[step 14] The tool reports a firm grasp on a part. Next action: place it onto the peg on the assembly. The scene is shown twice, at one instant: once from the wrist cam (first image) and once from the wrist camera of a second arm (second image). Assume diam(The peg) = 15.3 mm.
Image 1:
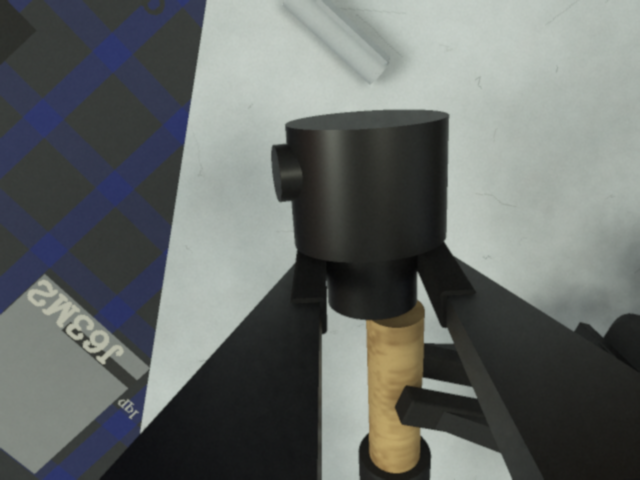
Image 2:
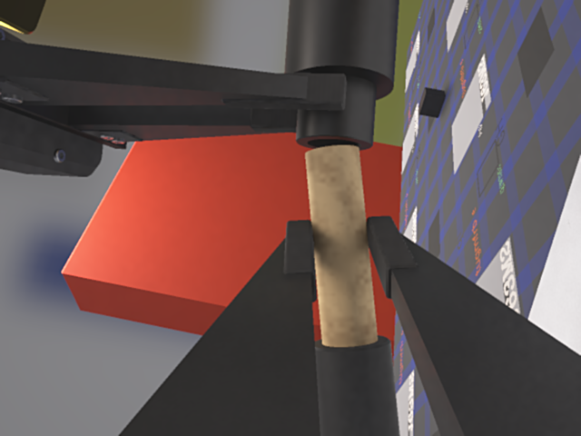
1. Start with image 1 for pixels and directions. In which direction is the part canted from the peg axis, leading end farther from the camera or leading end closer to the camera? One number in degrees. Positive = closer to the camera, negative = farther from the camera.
9

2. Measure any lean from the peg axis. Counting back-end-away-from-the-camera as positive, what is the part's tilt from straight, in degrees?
9 degrees

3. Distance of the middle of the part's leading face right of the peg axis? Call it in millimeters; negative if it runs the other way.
-5.9

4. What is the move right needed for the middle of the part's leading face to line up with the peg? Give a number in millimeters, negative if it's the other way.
5.9
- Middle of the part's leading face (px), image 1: (372, 300)
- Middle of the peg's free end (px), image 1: (395, 309)
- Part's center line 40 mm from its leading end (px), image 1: (367, 145)
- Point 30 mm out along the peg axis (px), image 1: (395, 205)
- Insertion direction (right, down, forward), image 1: [0.06, 0.88, 0.48]
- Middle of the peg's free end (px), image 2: (331, 151)
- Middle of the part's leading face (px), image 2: (334, 144)
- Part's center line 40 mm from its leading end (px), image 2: (342, 12)
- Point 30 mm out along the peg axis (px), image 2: (322, 49)
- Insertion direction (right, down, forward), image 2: [0.09, 0.99, -0.07]
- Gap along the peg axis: 3.2 mm
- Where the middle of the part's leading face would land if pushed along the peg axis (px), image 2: (335, 155)
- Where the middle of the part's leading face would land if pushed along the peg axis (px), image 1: (372, 310)
